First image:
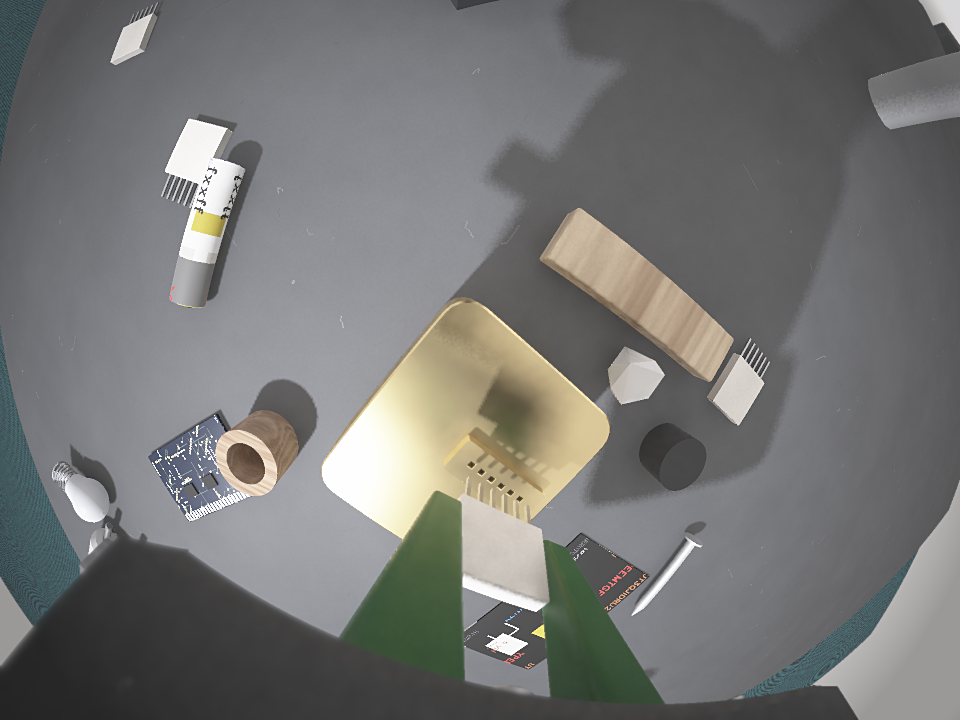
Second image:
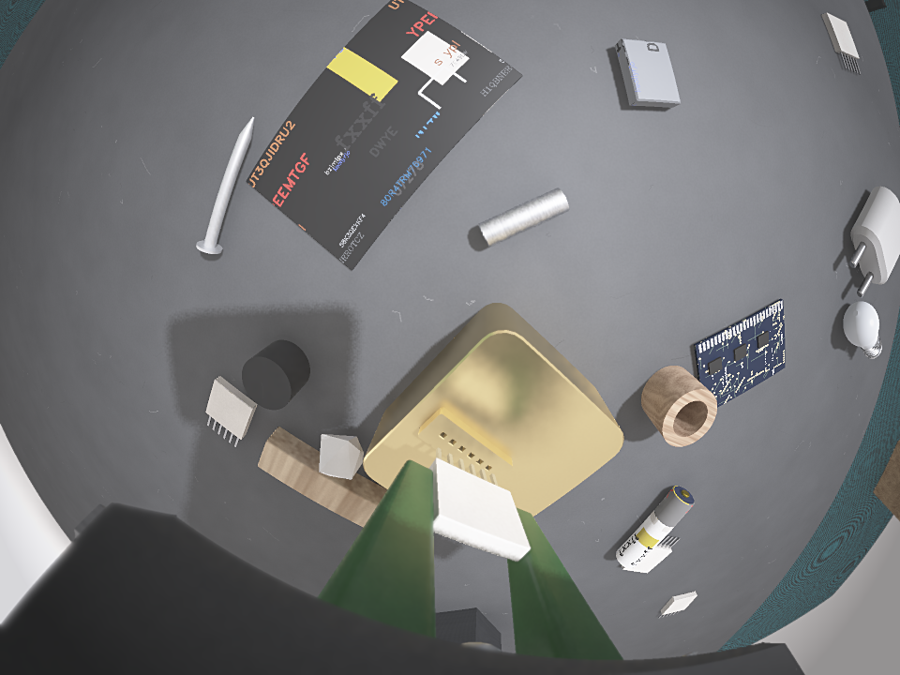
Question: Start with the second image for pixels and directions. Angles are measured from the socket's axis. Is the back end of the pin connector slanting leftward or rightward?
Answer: It slants rightward.
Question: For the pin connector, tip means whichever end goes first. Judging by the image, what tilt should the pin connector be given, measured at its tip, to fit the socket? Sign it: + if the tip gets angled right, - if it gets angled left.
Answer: 7°
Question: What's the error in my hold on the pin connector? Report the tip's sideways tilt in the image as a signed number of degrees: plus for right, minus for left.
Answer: -7°
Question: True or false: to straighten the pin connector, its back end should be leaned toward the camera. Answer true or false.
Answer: false
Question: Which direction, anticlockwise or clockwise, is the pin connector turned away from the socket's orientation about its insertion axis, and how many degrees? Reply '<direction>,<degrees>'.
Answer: anticlockwise,10
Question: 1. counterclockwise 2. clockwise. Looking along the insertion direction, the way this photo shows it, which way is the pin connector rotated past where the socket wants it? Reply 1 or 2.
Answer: 1
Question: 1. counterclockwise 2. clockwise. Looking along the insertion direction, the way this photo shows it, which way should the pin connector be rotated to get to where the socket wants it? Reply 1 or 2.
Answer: 2
